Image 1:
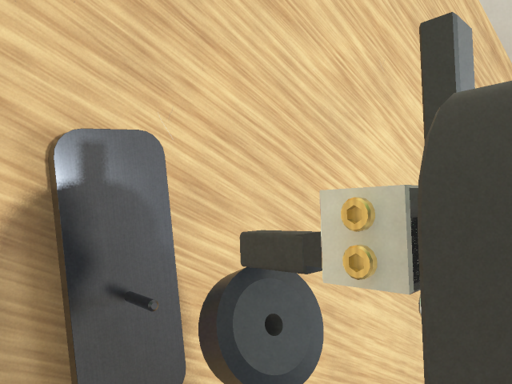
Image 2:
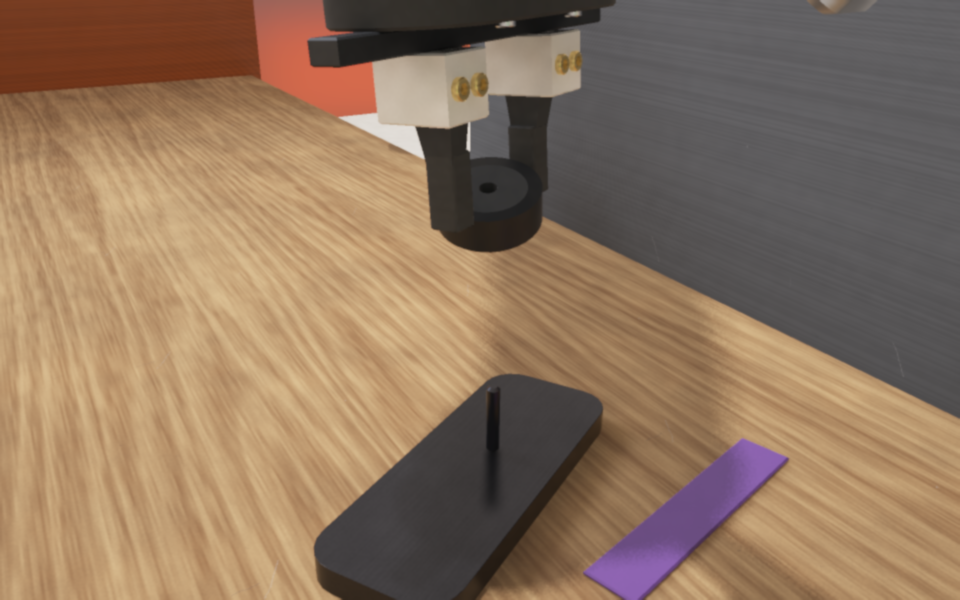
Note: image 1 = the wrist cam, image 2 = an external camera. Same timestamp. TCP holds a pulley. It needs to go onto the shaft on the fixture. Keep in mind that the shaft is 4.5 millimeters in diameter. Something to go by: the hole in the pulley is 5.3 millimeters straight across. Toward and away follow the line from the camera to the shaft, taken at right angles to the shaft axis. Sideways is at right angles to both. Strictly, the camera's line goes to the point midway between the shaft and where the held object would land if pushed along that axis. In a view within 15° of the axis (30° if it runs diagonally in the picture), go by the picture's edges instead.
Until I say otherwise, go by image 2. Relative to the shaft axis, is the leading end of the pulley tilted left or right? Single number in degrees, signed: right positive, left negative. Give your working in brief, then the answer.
Leading end at (489, 220)
10 mm back along its center line: (488, 192)
If it were straight, that would be at (490, 187)
The difference has a component of 1.7 px left
At about 3.5 px/mm, that's 1.7 / 3.5 = 0.5 mm
Its tail end leans asin(0.5 / 10) = 3° that way, so its leading end points right
Answer: 3
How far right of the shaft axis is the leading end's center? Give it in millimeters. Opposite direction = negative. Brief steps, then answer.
Leading end at (489, 220), shaft at (493, 386)
Gap along the axis ≈ 58.1 mm
Pushed straight on, it lands at (487, 391)
Its miss has a component of 5.9 px left
Scale that way ≈ 3.08 px/mm
Offset = 5.9 / 3.08 = 1.9 mm
Answer: -1.9
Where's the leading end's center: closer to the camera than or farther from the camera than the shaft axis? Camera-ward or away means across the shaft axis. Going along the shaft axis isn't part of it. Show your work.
Image 2: leading end at (489, 220), shaft at (493, 386)
Image 1: leading end at (250, 328), shaft at (154, 306)
Let g be the gap along the axis, d the offset away from image 2's camera, and s the offset to the right in image 2
s ≈ -1.9 mm
In image 2 it looks 48.3 mm out along the axis: 0.86 g + 0.51 d = 48.3
In image 1 it looks 26.0 mm out along the axis: 0.48 g + 0.77 d - 0.42 s = 26.0
Solving: g = 58.3 mm, d = -3.6 mm
Answer: closer
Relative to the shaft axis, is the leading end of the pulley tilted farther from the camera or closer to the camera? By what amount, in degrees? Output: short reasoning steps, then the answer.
Leading end at (489, 220)
10 mm back along its center line: (488, 192)
If it were straight, that would be at (490, 187)
The difference has a component of 3.4 px closer to the camera
At about 1.01 px/mm, that's 3.4 / 1.01 = 3.4 mm
Its tail end leans asin(3.4 / 10) = 20° that way, so its leading end points farther from the camera
Answer: 20° farther
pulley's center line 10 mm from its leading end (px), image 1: (270, 325)
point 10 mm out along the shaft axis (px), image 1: (166, 310)
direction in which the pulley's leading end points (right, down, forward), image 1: [-0.49, 0.35, 0.80]
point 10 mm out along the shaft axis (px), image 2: (494, 359)
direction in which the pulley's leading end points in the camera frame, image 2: [0.05, 0.72, 0.69]
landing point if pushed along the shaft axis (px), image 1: (153, 295)
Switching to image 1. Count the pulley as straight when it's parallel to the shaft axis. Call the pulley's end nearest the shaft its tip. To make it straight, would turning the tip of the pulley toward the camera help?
Yes
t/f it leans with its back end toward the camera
true
